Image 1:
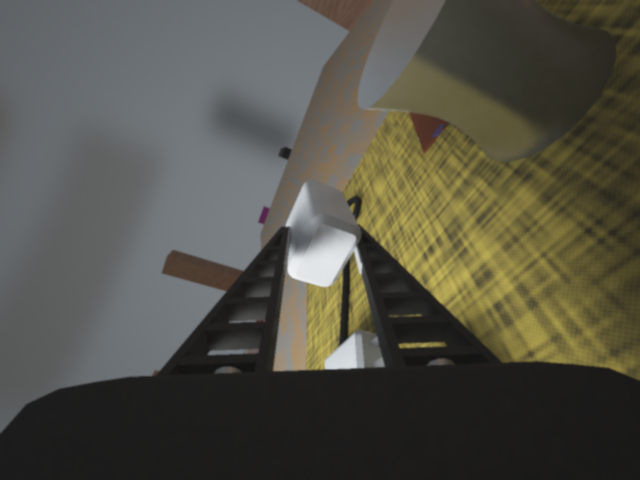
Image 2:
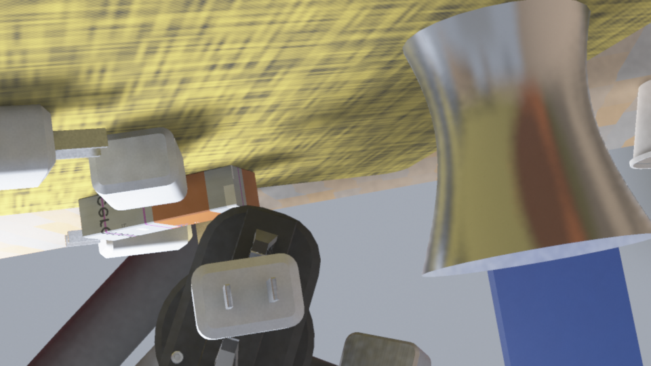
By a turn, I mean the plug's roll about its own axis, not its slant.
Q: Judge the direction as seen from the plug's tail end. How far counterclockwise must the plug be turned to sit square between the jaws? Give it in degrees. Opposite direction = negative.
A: +26

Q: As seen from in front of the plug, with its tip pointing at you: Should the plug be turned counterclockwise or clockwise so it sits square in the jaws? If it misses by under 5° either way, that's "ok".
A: clockwise
